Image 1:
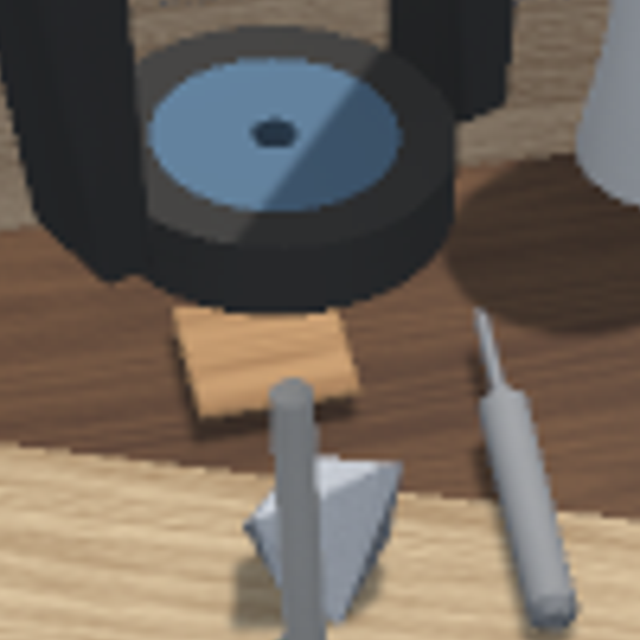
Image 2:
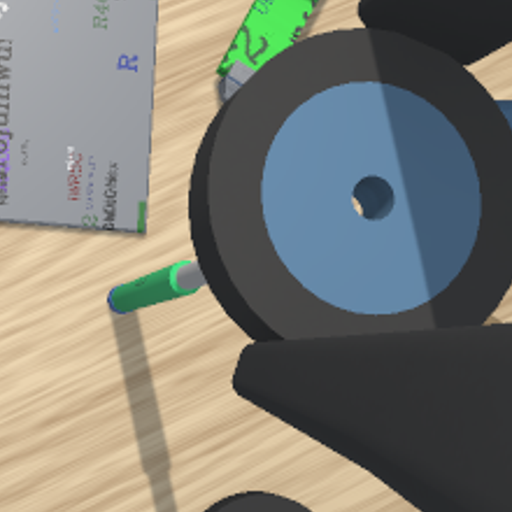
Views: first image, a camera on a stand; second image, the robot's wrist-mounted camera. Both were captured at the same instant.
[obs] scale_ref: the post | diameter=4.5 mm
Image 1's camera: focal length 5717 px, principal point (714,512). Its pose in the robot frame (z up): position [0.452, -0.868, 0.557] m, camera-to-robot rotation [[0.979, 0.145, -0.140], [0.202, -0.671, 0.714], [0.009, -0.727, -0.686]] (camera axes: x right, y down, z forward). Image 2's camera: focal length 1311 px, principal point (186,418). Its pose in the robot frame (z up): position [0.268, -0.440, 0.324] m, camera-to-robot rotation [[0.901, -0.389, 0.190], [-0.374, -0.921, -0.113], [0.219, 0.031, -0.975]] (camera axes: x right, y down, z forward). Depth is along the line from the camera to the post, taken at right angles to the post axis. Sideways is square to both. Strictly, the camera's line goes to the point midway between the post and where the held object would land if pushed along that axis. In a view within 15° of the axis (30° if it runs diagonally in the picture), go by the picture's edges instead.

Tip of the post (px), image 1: (291,385)
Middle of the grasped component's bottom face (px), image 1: (274,207)
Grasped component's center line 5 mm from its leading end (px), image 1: (274,168)
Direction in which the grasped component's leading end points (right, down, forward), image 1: [-0.06, 0.75, 0.66]
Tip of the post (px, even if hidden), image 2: (294,241)
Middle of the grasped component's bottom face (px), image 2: (342,213)
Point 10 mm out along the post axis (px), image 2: (318,232)
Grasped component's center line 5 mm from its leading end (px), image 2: (358,205)
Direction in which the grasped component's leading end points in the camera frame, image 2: [-0.24, 0.03, 0.97]
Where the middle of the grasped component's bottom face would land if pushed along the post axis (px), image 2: (283,235)
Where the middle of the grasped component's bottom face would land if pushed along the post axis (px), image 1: (283,376)
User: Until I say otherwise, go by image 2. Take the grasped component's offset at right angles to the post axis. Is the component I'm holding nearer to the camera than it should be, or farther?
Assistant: It's nearer than it should be.
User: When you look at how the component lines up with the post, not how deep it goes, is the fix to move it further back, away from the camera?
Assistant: Yes
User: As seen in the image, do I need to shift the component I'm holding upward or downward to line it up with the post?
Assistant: downward
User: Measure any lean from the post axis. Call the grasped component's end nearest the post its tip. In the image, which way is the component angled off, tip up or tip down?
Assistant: Tip down
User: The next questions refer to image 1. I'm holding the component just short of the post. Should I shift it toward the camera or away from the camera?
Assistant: I should shift it toward the camera.
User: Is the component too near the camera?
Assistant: No
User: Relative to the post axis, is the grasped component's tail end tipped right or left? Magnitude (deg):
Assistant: 3 deg right
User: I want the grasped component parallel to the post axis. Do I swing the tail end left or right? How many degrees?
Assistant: 3 deg left
